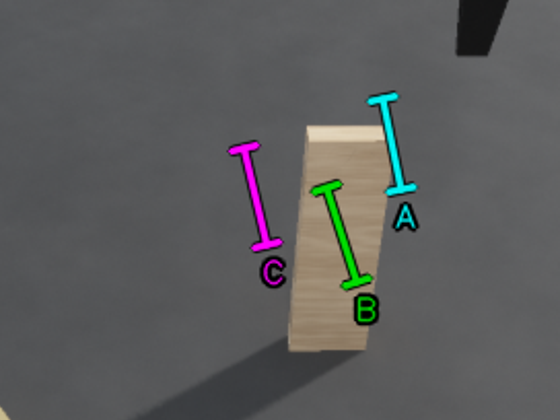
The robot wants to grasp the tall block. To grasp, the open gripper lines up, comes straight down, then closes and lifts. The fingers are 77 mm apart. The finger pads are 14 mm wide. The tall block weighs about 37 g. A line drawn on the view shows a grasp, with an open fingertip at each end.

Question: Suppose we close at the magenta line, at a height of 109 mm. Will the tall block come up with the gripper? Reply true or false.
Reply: false
